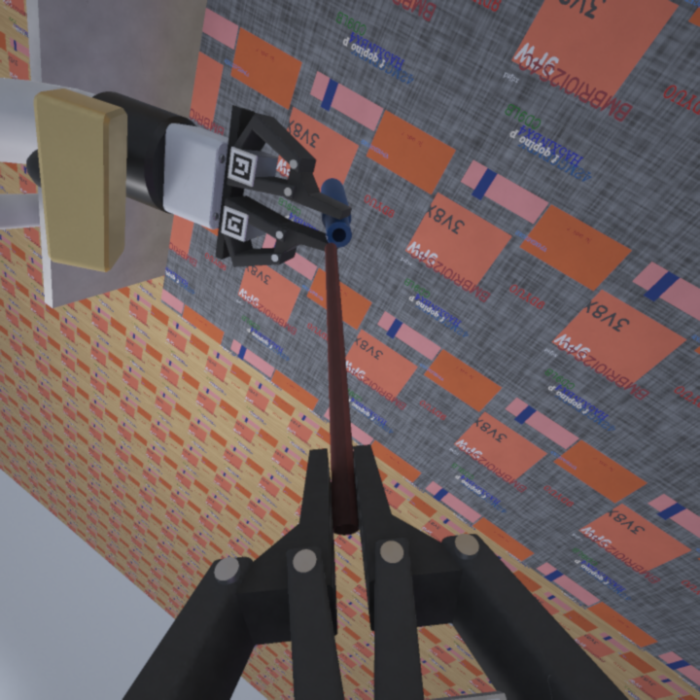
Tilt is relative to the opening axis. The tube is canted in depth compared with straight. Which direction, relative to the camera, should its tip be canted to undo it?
Away from the camera

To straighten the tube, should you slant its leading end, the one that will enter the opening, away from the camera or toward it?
away

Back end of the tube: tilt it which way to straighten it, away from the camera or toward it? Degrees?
Toward the camera, 7°

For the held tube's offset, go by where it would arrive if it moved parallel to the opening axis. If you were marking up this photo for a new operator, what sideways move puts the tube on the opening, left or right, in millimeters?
Right, 5.6 mm

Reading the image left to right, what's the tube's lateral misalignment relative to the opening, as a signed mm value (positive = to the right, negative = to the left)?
-5.6 mm

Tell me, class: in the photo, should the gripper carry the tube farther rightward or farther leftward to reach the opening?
It should carry it farther rightward.

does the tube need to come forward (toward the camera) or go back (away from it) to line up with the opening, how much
forward, 3.8 mm
